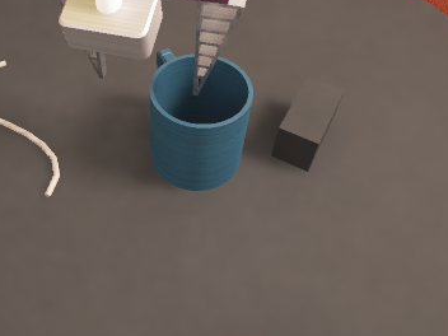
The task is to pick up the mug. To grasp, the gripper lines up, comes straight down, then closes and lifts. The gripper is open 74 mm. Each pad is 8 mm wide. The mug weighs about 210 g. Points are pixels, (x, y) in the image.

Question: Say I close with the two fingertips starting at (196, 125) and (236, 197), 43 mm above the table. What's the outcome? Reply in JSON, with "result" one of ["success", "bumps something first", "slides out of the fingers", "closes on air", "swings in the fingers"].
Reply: {"result": "success"}
